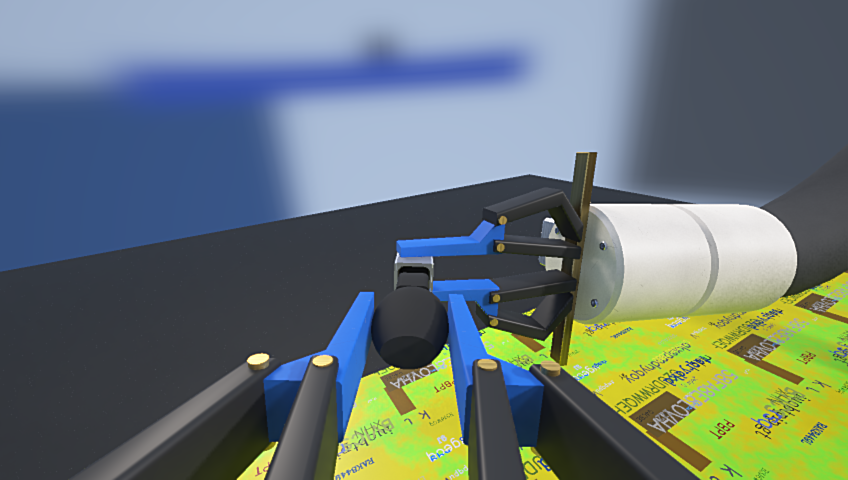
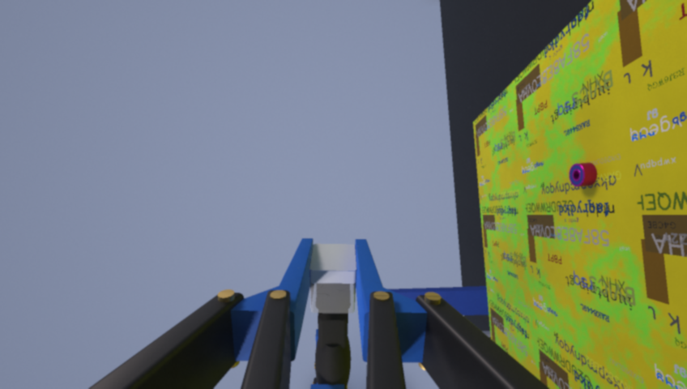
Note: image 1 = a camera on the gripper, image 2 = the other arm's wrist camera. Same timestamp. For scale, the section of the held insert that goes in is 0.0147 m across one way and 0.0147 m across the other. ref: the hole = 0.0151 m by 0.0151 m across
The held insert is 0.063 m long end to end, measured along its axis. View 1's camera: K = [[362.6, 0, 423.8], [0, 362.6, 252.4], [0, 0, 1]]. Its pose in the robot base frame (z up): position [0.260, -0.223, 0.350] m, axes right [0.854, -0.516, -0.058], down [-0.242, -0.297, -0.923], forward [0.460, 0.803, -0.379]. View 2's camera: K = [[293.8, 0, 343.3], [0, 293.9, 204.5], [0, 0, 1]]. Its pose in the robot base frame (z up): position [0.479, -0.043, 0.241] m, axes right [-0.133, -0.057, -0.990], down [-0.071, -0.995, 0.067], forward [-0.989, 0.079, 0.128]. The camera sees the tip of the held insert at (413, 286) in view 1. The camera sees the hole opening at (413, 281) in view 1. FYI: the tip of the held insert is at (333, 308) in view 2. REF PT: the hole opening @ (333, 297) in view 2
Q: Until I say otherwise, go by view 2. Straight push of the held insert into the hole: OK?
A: Yes. It's lined up and straight, so guide it straight in.

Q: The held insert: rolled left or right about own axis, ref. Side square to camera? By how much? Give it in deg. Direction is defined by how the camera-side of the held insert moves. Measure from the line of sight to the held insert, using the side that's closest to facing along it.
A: left, 1 degree
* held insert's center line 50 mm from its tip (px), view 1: (409, 334)
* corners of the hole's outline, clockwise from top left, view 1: (398, 267), (428, 267), (427, 296), (398, 295)
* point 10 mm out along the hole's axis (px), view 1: (413, 288)
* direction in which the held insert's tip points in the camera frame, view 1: [0.00, -0.25, 0.97]
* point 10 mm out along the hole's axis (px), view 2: (333, 312)
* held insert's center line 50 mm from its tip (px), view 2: (332, 373)
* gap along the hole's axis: 7.7 mm
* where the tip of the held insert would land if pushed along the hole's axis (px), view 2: (333, 297)
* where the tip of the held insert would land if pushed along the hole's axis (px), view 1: (413, 281)
